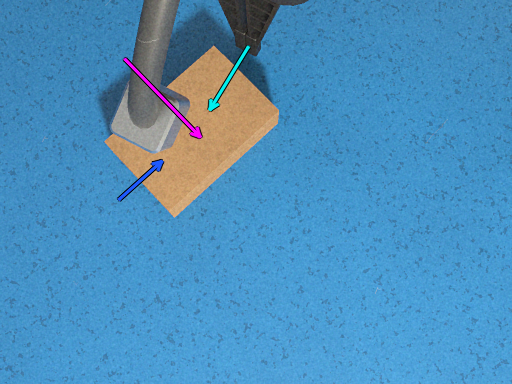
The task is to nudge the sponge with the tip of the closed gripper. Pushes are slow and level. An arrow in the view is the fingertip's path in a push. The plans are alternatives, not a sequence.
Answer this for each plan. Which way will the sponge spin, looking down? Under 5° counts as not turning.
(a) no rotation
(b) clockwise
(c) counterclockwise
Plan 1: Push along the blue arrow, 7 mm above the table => a
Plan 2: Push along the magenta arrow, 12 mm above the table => a
